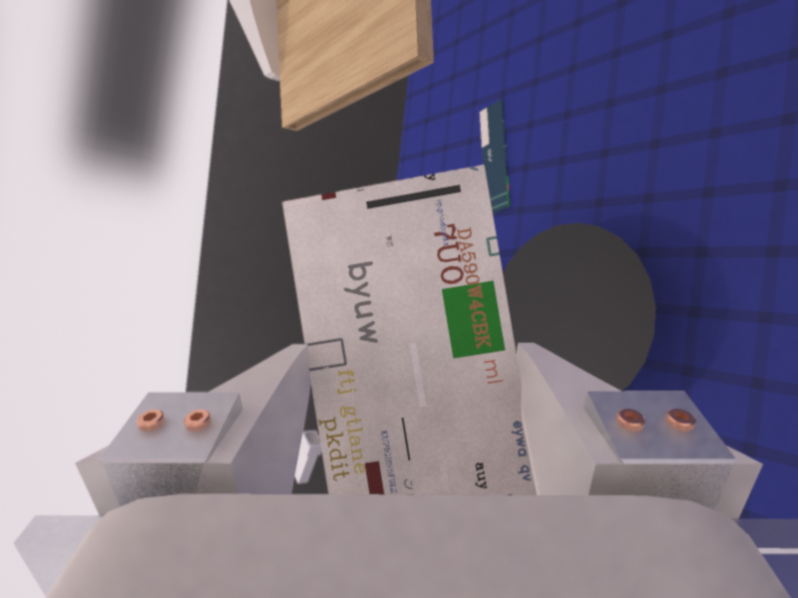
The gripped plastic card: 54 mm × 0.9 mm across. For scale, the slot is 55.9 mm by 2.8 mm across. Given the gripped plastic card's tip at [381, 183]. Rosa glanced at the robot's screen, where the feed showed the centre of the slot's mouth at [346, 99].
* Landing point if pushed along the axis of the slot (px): [377, 93]
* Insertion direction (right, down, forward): [-0.05, -1.00, -0.02]
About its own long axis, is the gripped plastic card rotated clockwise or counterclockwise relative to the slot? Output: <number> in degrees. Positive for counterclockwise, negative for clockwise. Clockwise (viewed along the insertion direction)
-42.2
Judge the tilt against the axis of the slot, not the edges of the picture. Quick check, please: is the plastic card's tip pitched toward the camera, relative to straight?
No
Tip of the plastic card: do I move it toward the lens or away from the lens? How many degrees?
Toward the lens, 2.7°
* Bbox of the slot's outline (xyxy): [287, 59, 426, 128]
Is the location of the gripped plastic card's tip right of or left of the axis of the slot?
Right
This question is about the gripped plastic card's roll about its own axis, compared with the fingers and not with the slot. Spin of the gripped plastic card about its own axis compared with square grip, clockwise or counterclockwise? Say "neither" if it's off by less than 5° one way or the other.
neither
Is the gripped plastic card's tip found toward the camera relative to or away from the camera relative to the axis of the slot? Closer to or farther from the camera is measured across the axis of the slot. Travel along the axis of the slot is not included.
Toward
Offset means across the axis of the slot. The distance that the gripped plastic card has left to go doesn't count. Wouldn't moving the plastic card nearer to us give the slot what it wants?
No
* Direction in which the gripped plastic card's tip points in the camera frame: [-0.16, -0.99, 0.03]
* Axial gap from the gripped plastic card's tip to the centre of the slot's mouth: 23.6 mm
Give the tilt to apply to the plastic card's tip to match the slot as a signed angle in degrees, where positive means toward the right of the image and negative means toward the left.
+6.5°
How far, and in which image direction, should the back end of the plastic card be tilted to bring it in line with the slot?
6.5° to the left
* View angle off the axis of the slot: 68.7°
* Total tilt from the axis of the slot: 7.1°
